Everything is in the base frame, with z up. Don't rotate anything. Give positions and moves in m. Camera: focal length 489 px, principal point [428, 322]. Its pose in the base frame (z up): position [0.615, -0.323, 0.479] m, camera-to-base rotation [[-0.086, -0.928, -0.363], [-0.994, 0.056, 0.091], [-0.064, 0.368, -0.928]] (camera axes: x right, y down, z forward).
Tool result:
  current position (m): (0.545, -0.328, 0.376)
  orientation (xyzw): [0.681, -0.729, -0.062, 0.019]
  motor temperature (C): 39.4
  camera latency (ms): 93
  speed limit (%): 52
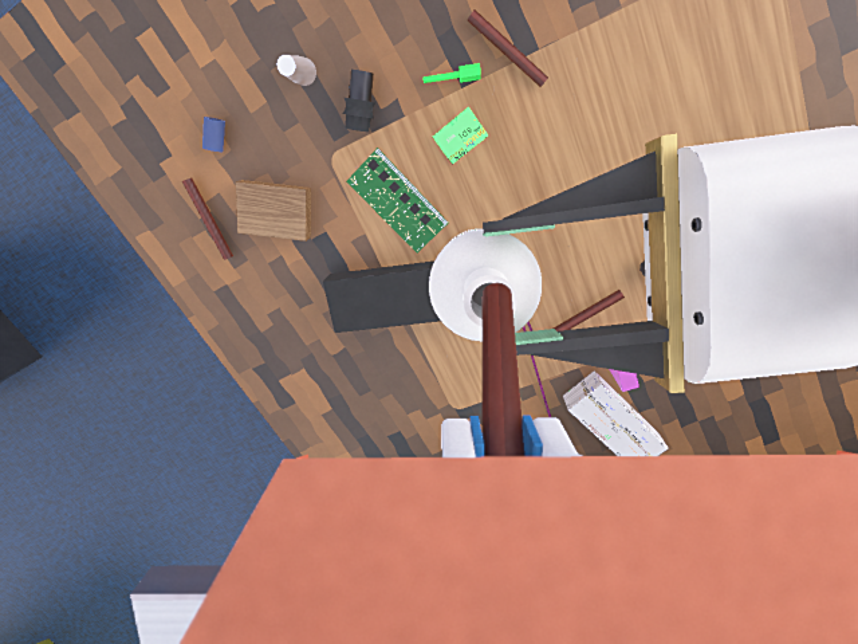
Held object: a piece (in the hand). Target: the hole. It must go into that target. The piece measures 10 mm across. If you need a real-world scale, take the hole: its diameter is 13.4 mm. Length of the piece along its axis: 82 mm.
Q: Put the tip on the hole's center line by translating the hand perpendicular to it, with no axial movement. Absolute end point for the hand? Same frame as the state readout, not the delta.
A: (0.542, -0.326, 0.376)
